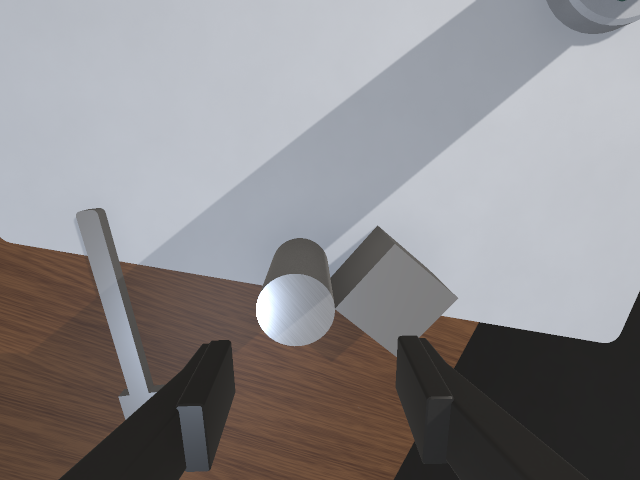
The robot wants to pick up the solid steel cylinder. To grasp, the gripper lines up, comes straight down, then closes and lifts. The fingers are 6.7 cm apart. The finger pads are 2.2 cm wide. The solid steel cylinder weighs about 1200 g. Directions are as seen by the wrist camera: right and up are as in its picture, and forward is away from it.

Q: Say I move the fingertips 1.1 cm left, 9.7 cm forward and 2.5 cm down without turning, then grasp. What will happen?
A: The fingers miss it, and close on air.
